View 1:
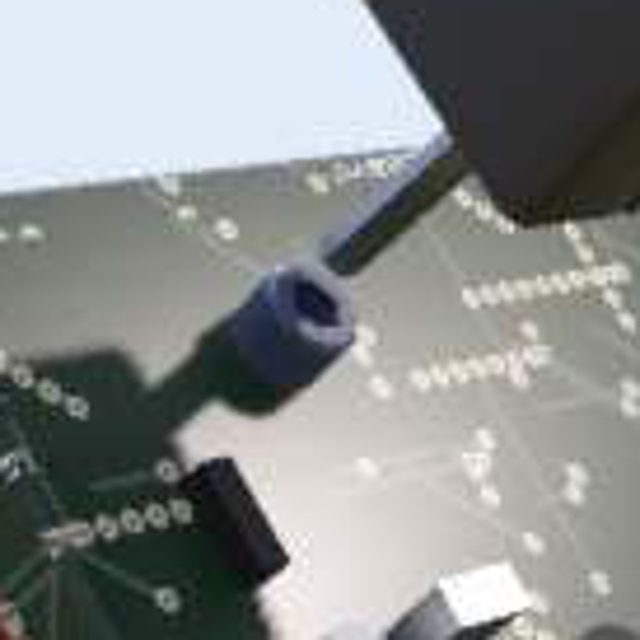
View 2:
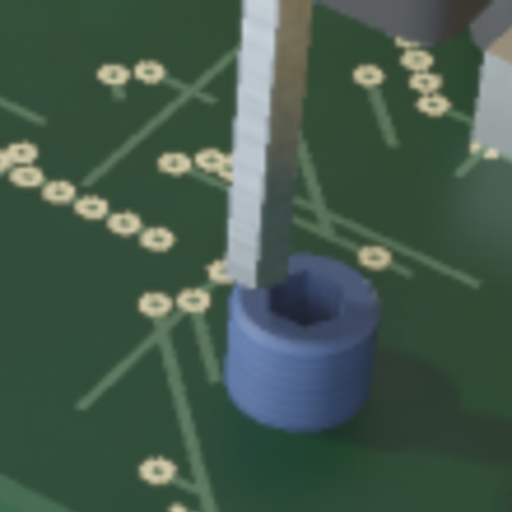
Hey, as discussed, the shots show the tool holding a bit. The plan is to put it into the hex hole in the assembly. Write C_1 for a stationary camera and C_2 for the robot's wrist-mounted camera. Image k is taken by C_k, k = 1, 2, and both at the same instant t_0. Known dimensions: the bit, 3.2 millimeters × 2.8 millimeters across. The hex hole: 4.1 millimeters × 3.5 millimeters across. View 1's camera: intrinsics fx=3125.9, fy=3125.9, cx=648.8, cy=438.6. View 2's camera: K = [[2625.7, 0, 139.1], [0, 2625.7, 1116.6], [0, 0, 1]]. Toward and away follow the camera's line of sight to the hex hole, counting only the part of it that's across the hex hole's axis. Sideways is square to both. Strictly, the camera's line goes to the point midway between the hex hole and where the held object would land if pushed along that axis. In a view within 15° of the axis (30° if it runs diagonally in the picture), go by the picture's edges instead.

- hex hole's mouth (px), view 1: (316, 304)
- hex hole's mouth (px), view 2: (306, 298)
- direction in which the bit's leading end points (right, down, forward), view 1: [-0.65, 0.51, 0.56]
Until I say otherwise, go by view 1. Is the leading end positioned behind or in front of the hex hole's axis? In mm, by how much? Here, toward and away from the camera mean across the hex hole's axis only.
behind, 2.2 mm
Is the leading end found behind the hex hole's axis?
yes
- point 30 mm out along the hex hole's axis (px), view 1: (604, 16)
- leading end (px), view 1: (336, 260)
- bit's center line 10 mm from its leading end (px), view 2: (273, 72)
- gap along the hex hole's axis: 1.9 mm
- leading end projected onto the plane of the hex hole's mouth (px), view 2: (254, 305)
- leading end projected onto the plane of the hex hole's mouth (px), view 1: (319, 277)
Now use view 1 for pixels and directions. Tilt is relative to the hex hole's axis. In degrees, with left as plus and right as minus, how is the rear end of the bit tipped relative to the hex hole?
-3°
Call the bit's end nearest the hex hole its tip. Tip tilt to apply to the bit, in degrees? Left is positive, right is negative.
-3°
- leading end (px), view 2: (256, 271)
